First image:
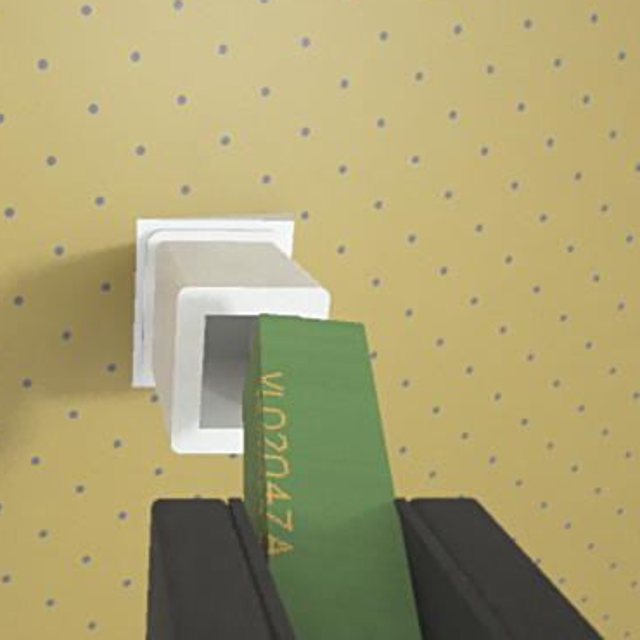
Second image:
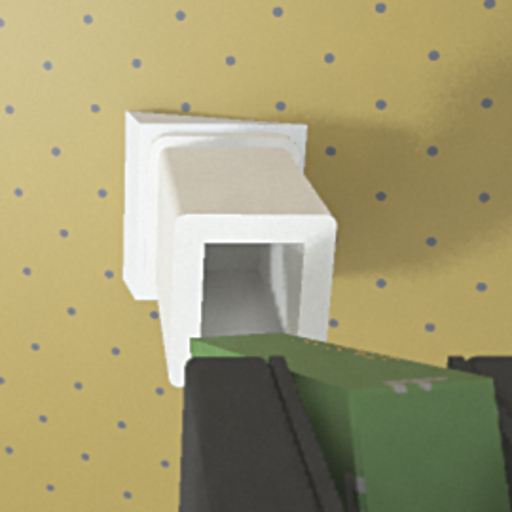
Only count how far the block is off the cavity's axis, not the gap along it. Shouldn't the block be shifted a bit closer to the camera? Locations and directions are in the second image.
Yes
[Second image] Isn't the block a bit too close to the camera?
No
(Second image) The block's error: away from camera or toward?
Away from the camera.
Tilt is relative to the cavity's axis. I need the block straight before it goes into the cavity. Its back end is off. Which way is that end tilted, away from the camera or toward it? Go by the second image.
Toward the camera.
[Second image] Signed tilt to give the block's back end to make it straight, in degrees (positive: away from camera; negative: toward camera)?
+24°
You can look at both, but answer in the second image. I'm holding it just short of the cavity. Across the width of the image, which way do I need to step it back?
To the right.
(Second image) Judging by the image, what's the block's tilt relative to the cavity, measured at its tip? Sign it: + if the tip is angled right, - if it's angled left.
-18°
